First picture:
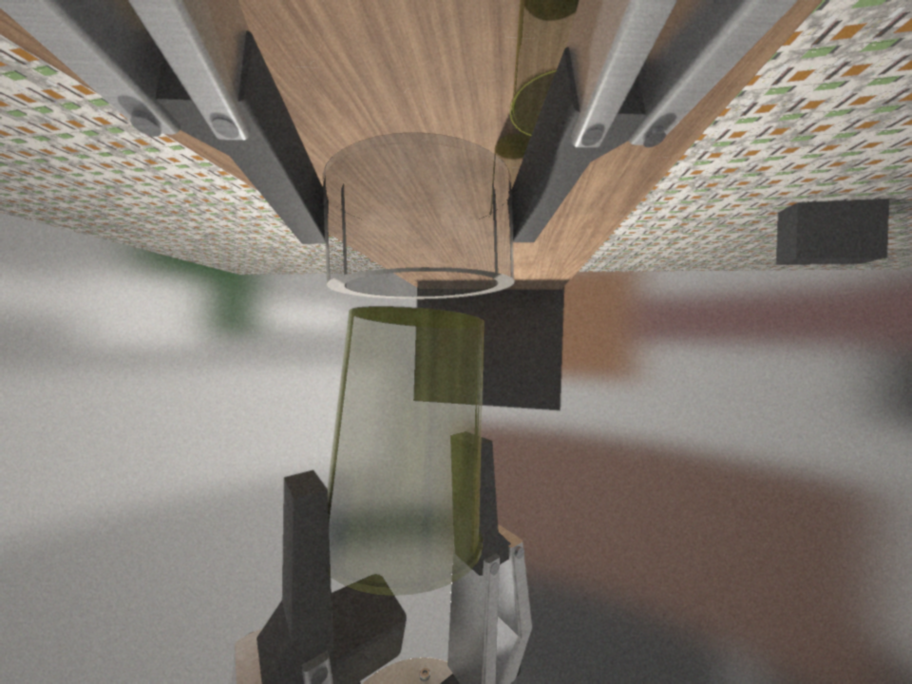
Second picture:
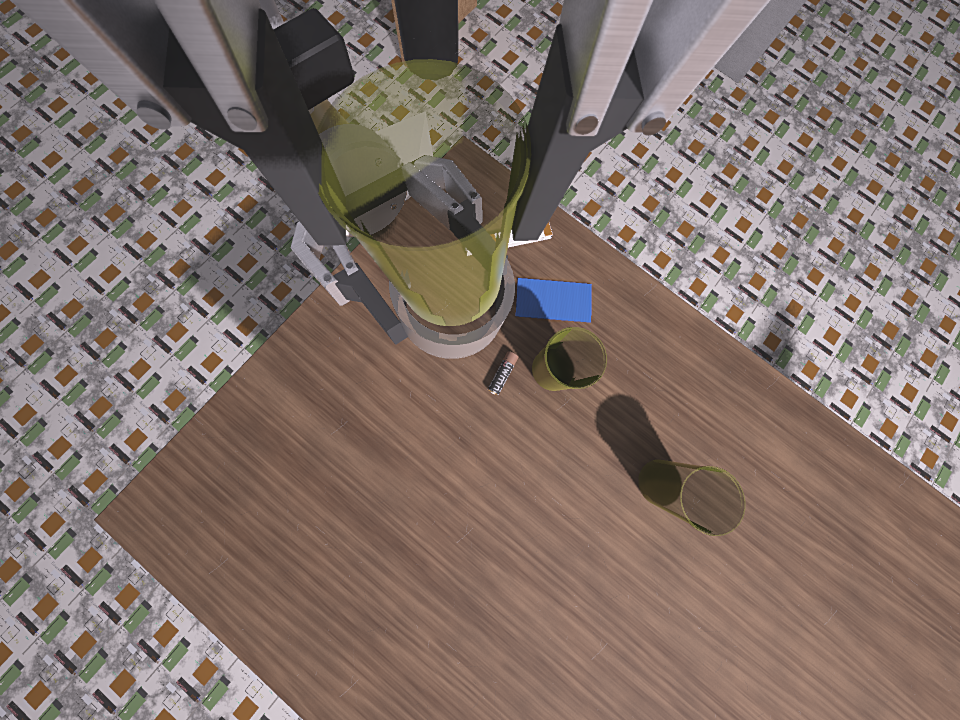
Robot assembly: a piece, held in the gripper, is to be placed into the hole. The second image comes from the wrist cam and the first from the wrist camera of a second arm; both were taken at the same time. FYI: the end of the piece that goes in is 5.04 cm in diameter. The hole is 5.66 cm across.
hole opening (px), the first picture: (423, 287)
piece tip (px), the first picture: (417, 317)
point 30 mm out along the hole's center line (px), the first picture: (425, 366)
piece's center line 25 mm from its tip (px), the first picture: (413, 383)
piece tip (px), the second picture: (450, 278)
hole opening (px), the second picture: (453, 283)
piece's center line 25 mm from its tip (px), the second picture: (445, 253)
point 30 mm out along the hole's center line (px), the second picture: (454, 256)
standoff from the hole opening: 11 mm
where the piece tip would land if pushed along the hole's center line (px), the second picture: (450, 287)
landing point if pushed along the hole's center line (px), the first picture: (416, 287)

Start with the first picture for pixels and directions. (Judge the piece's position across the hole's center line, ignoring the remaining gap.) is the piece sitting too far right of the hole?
no

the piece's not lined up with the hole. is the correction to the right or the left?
to the right

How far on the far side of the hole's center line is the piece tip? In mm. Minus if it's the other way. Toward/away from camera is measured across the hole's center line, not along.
1

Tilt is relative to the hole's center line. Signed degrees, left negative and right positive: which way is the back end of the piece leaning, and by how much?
-6°

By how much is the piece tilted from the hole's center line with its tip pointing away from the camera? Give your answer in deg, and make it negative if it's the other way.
4

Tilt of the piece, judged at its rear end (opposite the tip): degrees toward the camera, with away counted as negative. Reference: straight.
4°

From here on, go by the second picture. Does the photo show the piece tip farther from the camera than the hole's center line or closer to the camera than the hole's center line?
closer
